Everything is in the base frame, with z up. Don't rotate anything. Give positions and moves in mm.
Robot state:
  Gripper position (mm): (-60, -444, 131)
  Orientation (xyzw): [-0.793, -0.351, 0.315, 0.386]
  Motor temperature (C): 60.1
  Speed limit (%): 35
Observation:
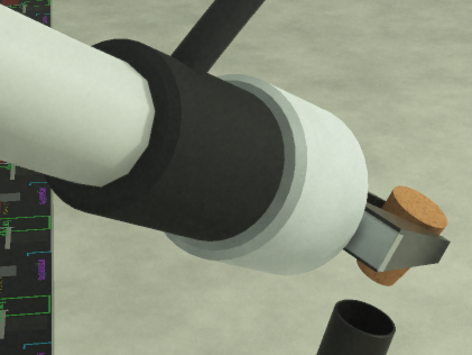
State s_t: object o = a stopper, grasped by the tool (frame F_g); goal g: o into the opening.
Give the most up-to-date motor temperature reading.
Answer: 60.1 C

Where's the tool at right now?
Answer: (-60, -444, 131)

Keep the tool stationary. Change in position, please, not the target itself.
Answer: (0, 0, 0)
